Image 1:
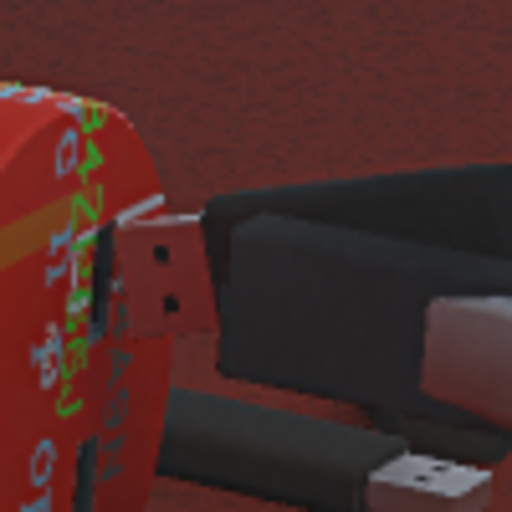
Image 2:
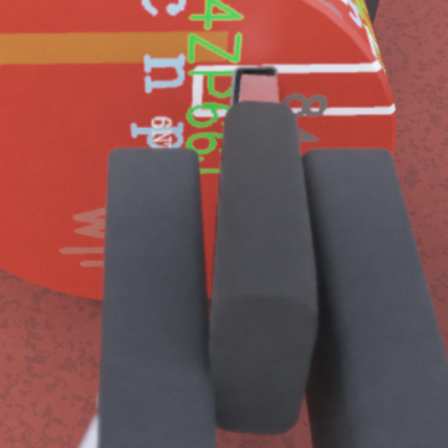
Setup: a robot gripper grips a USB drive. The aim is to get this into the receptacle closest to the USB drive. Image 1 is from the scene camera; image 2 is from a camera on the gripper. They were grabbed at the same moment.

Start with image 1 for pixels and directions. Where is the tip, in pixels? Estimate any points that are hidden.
(131, 280)
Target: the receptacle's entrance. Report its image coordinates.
(101, 282)
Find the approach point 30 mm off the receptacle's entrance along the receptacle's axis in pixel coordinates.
(362, 336)
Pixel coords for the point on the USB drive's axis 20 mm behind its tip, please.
(293, 263)
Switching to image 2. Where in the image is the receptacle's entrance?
(251, 105)
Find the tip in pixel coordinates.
(254, 118)
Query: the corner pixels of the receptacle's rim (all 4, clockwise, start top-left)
(236, 68), (275, 68), (265, 139), (229, 139)
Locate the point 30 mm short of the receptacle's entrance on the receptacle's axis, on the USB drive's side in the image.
(275, 290)
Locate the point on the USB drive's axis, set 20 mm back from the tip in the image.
(255, 197)
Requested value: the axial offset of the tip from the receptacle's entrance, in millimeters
3.5
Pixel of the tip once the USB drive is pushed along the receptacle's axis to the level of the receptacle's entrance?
(252, 100)
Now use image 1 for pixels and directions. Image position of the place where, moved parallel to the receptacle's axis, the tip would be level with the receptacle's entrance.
(101, 274)
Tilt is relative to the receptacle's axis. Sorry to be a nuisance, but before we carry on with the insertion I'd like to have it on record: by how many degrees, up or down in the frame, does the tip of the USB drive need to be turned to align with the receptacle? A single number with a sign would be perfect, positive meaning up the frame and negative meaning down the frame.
+15°
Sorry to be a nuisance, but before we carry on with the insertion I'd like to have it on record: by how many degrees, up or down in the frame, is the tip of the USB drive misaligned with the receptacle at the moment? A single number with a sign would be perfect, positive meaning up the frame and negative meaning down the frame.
-15°
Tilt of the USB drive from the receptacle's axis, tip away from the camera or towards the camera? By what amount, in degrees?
11 degrees away
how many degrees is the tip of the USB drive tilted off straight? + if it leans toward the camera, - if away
-11°
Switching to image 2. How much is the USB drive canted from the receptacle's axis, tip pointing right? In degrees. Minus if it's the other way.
+3
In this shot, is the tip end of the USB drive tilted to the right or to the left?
It's tilted to the right.
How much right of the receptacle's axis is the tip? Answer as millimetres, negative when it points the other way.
+0.2
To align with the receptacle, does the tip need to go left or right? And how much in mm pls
0.2 mm left
